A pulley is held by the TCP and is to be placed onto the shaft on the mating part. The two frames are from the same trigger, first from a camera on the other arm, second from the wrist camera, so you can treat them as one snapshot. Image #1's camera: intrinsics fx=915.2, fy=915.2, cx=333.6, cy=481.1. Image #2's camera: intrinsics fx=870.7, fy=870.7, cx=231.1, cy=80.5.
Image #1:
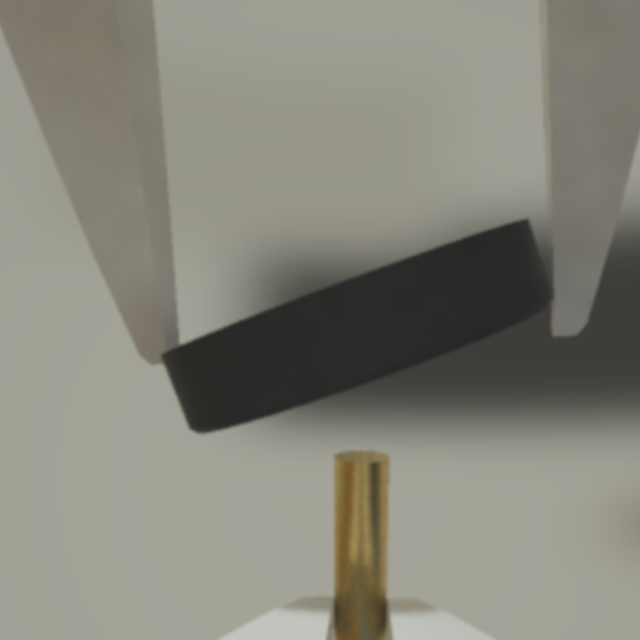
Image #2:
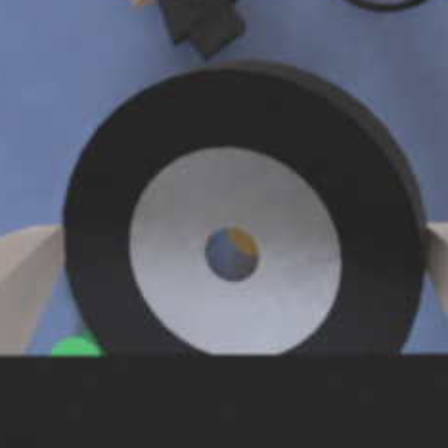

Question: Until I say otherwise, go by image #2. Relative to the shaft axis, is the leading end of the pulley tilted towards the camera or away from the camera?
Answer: away
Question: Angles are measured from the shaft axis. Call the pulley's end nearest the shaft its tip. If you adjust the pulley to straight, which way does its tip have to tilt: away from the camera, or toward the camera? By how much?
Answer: Toward the camera, 6.7 degrees
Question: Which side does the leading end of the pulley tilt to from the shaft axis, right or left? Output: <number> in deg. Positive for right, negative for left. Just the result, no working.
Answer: 19.5
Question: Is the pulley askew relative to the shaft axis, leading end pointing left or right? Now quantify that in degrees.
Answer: right, 19.5°
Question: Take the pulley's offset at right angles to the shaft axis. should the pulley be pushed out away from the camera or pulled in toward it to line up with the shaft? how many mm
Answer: pushed out away from the camera, 5.2 mm
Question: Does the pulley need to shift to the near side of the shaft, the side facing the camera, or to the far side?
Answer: far
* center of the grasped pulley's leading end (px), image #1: [369, 368]
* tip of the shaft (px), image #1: [361, 456]
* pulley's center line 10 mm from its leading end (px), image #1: [345, 298]
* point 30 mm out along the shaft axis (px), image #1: [364, 225]
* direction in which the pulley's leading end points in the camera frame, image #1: [0.34, 0.93, 0.16]
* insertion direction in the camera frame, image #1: [0.00, 0.97, 0.25]
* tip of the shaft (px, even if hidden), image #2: [243, 239]
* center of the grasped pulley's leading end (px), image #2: [252, 230]
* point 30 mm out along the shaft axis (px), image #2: [264, 319]
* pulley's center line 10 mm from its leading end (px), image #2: [234, 251]
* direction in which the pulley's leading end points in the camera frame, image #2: [0.28, -0.14, 0.95]
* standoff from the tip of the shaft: 11.2 mm
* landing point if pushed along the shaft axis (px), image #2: [245, 206]
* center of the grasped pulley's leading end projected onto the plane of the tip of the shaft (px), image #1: [368, 447]
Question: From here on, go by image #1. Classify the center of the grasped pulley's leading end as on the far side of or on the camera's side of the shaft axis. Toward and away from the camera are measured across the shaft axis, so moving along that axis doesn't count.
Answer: far side
